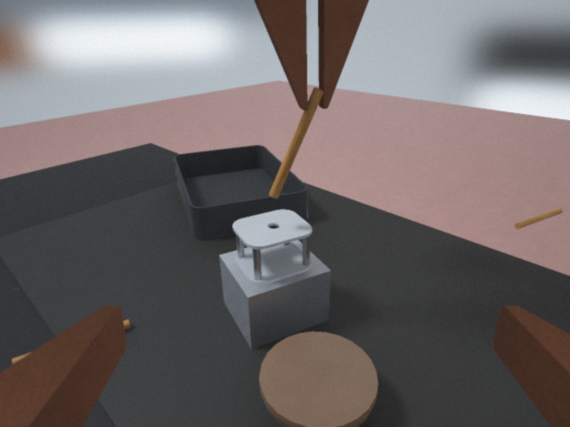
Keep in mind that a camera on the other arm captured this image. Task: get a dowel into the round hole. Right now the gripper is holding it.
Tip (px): (273, 195)
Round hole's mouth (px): (273, 225)
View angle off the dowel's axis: 66°
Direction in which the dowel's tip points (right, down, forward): [-0.37, 0.82, 0.43]
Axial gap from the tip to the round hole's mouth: 23.1 mm
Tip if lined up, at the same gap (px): (272, 193)
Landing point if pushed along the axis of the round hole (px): (274, 227)
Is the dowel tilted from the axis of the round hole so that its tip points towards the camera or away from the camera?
Away
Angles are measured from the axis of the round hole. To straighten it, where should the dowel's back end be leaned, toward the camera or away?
It should be leaned away from the camera.
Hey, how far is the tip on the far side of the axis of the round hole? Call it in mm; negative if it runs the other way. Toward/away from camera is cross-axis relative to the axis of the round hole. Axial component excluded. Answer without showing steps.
-3.1
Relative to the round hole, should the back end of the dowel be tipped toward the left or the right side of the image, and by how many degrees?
Toward the left side, 23 degrees
